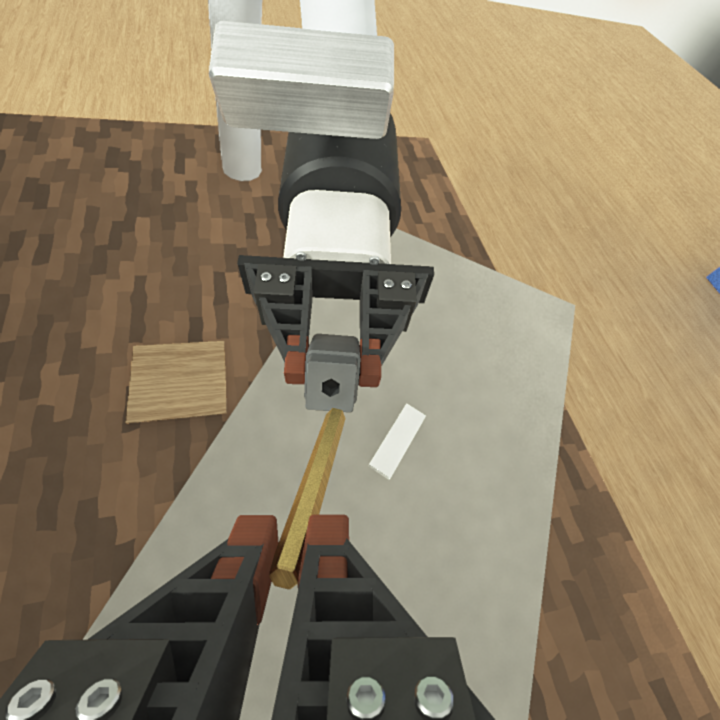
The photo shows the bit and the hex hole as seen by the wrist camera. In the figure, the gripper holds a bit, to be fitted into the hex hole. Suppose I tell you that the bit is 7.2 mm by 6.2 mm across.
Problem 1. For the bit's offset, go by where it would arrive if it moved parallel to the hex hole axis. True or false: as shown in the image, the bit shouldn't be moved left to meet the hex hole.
False

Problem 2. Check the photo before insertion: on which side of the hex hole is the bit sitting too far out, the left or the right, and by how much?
The right, 2.9 mm

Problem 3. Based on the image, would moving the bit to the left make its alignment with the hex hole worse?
No

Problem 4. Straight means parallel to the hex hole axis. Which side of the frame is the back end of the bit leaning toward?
Left

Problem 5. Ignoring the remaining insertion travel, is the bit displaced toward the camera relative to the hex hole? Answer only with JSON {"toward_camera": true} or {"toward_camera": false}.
{"toward_camera": false}

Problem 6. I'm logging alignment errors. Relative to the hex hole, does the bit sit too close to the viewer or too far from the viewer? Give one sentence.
It sits too far from the viewer.

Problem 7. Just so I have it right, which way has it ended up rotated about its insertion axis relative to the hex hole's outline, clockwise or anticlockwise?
Anticlockwise

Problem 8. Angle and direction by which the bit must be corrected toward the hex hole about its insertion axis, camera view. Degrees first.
23° clockwise

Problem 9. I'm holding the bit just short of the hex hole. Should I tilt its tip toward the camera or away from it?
Away from the camera.

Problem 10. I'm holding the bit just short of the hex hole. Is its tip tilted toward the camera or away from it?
Toward the camera.

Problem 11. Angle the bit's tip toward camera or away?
away
